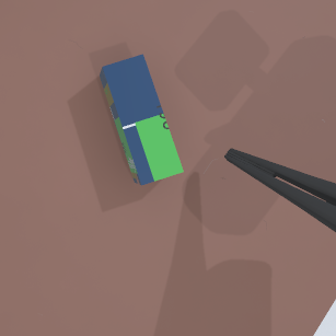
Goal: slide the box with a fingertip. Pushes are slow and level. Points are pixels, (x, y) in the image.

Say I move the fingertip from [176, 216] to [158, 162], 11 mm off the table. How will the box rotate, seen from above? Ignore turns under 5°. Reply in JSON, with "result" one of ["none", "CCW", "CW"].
{"result": "none"}
